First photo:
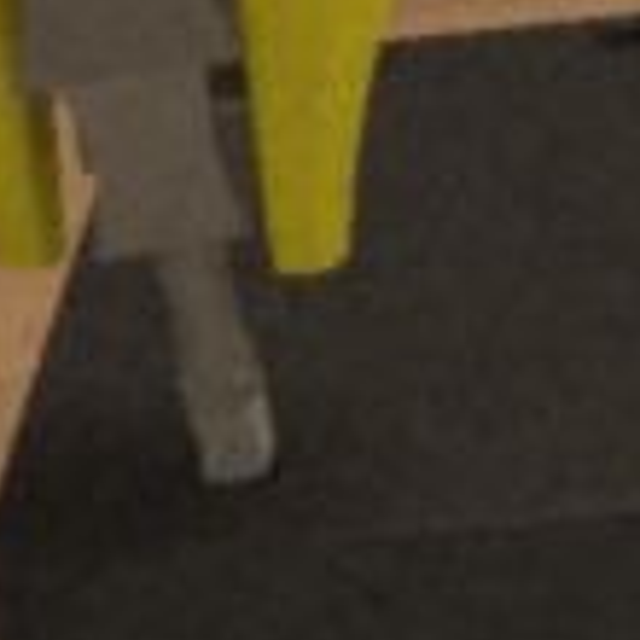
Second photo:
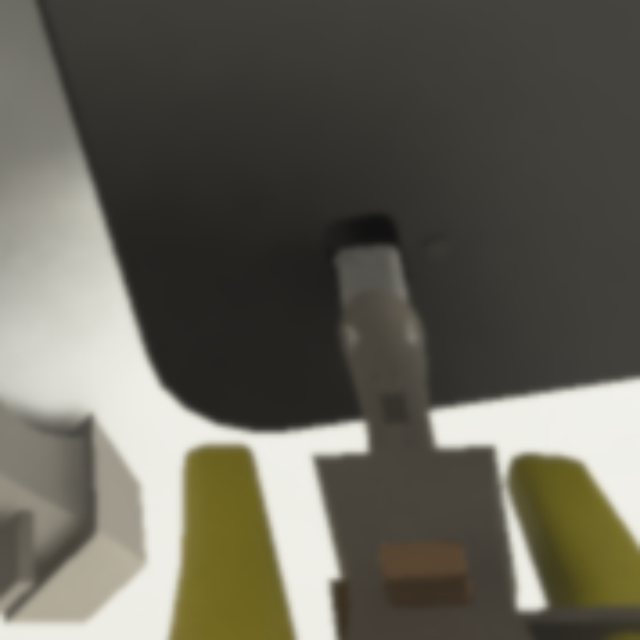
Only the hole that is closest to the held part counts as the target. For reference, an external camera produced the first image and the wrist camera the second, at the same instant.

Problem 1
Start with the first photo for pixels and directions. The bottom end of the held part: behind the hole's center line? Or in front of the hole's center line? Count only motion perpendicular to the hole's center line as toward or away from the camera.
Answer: In front

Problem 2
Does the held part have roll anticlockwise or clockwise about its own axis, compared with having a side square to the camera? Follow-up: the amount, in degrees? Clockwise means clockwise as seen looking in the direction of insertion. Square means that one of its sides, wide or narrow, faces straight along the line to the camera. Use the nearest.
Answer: Hard to tell from this view: probably between 25.0° clockwise and 3.0° anticlockwise. A closer look or another angle would help.

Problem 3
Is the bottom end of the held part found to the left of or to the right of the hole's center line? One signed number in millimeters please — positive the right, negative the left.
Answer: 0

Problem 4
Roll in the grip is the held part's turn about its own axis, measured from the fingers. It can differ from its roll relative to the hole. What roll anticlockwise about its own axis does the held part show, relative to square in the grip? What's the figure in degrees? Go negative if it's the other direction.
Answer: 14.9

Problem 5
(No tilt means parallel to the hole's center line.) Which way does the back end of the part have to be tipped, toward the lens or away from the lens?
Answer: Away from the lens

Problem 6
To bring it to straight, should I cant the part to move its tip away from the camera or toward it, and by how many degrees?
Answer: Tip toward the camera, 4.8°

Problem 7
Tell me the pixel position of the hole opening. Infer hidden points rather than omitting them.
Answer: (244, 468)

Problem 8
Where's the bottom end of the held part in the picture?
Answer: (240, 462)

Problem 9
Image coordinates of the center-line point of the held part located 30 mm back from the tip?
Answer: (155, 104)

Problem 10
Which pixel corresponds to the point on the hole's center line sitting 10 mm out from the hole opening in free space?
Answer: (227, 346)

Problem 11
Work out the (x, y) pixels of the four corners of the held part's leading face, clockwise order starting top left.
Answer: (214, 447), (275, 437), (267, 476), (205, 486)

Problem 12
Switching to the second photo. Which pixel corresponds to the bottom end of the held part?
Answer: (371, 279)

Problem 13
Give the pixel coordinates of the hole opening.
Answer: (366, 258)

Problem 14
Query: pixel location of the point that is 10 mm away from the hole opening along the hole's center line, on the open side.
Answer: (393, 350)

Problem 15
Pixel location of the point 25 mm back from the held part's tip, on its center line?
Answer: (426, 576)

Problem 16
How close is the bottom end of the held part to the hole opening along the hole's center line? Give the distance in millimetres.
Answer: 1 mm

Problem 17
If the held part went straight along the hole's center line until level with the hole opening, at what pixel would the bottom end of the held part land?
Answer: (368, 271)

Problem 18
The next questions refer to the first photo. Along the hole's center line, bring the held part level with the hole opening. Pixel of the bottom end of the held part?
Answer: (242, 473)
